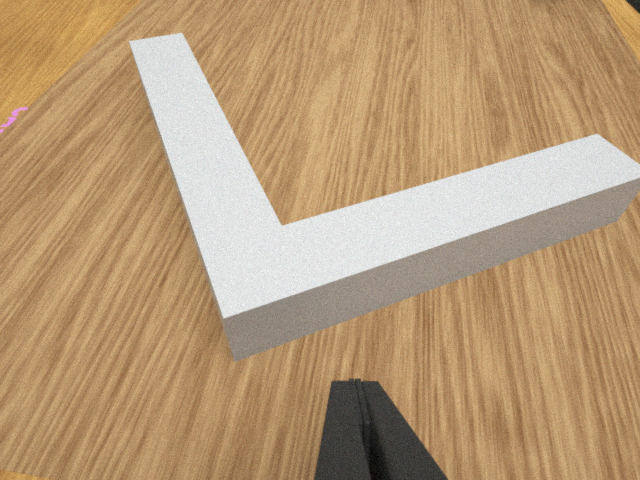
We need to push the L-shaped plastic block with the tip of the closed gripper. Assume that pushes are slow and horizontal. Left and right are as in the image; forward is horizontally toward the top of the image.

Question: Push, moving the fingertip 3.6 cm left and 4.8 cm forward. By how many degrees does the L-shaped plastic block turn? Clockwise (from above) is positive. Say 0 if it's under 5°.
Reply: 16

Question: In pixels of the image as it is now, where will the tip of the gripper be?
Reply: (239, 258)

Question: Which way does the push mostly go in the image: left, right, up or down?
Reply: up

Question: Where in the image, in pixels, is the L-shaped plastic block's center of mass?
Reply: (310, 184)

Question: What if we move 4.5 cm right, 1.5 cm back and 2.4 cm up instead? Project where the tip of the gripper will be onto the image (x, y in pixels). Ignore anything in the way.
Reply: (577, 422)

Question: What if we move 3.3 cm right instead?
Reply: (475, 399)
